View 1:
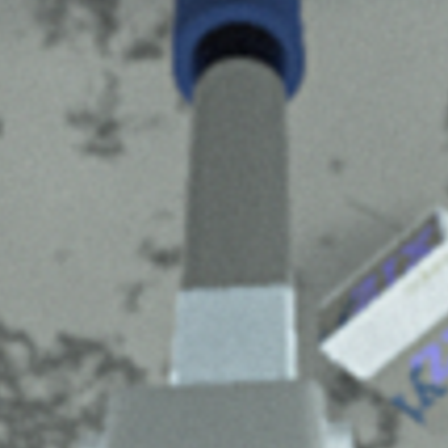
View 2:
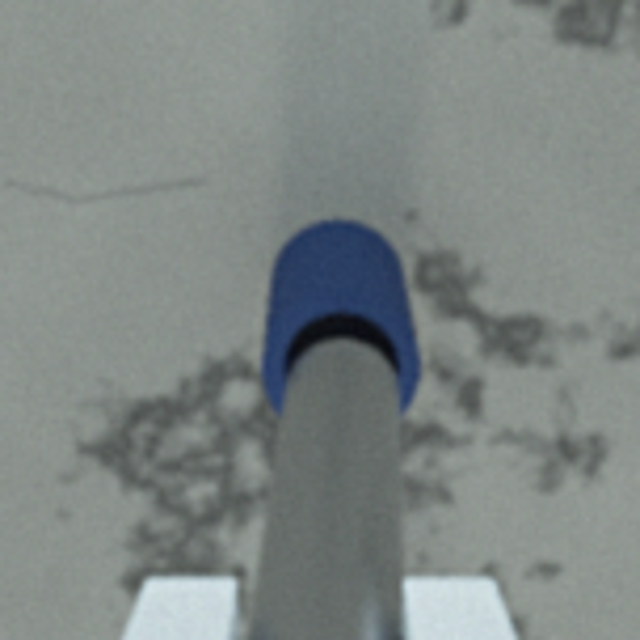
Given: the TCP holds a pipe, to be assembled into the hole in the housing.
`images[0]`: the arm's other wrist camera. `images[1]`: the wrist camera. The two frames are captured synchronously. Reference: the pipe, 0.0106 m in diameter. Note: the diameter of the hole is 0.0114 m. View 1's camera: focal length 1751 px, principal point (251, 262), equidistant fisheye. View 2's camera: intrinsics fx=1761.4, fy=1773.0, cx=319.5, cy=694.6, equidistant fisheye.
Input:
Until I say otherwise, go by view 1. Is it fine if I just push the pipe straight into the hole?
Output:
Yes. It's lined up and straight, so guide it straight in.
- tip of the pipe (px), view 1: (239, 101)
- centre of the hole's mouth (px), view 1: (238, 64)
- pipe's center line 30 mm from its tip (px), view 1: (237, 250)
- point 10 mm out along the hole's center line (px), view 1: (239, 108)
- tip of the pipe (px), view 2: (342, 394)
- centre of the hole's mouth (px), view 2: (341, 368)
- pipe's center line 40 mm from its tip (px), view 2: (330, 569)
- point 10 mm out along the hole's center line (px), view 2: (342, 399)
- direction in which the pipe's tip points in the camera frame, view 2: [0.03, -0.47, 0.88]
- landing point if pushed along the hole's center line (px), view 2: (341, 368)
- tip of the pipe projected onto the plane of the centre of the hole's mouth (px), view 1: (238, 64)
